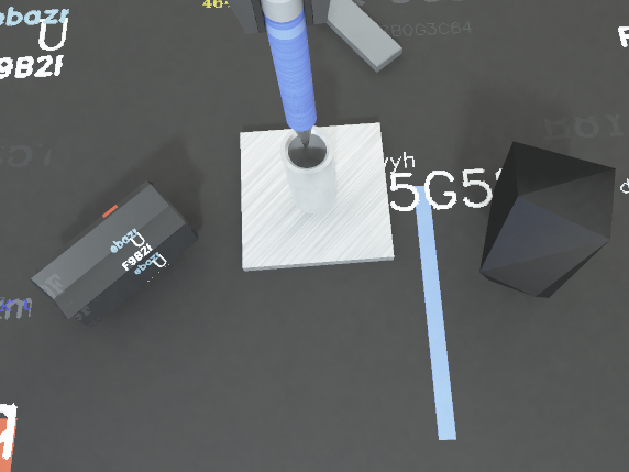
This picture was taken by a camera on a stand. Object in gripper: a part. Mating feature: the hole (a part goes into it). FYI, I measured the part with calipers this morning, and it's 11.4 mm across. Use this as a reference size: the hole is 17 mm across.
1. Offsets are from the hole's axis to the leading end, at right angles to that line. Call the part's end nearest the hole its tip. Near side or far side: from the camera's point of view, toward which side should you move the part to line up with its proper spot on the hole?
Far side

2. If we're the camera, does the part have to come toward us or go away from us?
away from us

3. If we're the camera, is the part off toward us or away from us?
toward us
